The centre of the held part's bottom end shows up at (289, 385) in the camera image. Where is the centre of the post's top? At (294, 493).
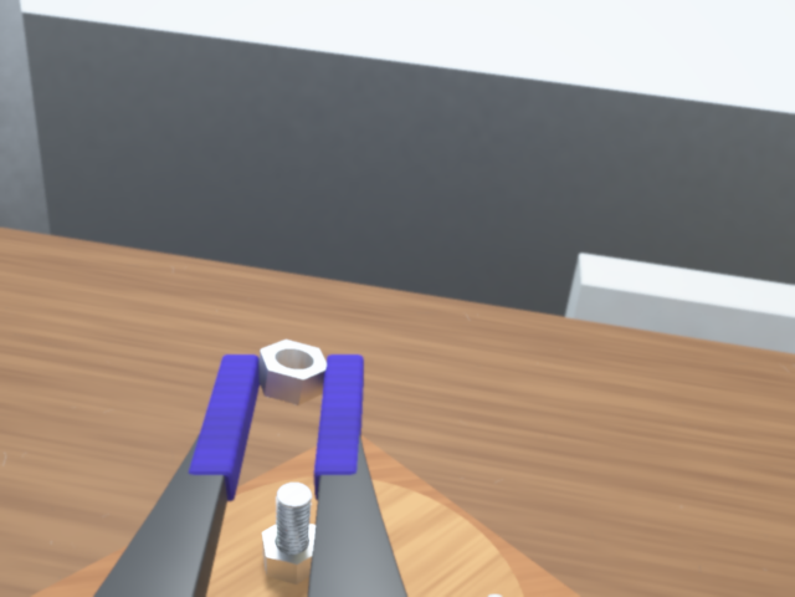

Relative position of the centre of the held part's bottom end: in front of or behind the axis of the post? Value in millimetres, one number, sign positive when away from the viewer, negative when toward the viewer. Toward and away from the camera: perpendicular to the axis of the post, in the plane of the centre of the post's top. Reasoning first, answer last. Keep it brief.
Leading end at (289, 385), post at (294, 493)
Gap along the axis ≈ 27.3 mm
Pushed straight on, it lands at (286, 483)
Its miss has a component of 10.4 px away from the viewer
Scale that way ≈ 3.05 px/mm
Offset = 10.4 / 3.05 = 3.4 mm
Answer: 3.4
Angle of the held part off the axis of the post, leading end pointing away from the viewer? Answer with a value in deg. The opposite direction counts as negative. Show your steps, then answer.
Leading end at (289, 385)
10 mm back along its center line: (296, 345)
If it were straight, that would be at (291, 346)
The difference has a component of 0.8 px away from the viewer
At about 2.64 px/mm, that's 0.8 / 2.64 = 0.3 mm
Its top leans asin(0.3 / 10) = 2° that way, so its leading end points toward the viewer
Answer: -2
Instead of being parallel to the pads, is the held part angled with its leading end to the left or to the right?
left
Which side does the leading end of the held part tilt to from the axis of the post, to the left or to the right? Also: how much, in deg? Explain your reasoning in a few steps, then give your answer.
Leading end at (289, 385)
10 mm back along its center line: (296, 345)
If it were straight, that would be at (291, 346)
The difference has a component of 5.7 px to the right
At about 4.88 px/mm, that's 5.7 / 4.88 = 1.2 mm
Its top leans asin(1.2 / 10) = 7° that way, so its leading end points to the left
Answer: 7° left
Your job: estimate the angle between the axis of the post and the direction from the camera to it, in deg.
47
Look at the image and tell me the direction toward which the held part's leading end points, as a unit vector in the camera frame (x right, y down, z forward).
[-0.20, 0.87, 0.46]
